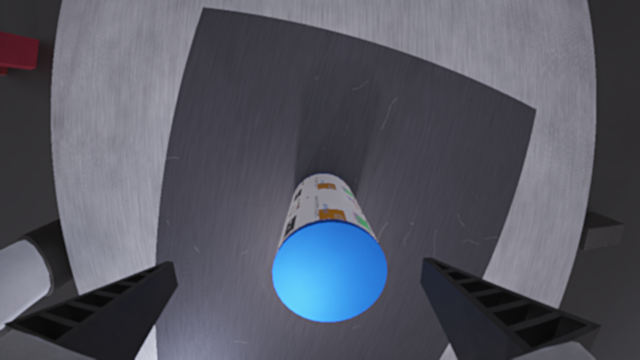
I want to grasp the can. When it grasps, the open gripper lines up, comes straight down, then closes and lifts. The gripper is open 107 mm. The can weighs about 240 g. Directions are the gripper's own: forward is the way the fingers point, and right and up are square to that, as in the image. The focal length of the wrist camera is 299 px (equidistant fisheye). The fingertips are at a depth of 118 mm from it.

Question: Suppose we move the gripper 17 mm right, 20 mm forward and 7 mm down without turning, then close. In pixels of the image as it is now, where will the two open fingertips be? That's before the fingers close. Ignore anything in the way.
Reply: (224, 269) and (438, 262)

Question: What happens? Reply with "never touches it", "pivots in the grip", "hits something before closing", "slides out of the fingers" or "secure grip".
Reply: secure grip
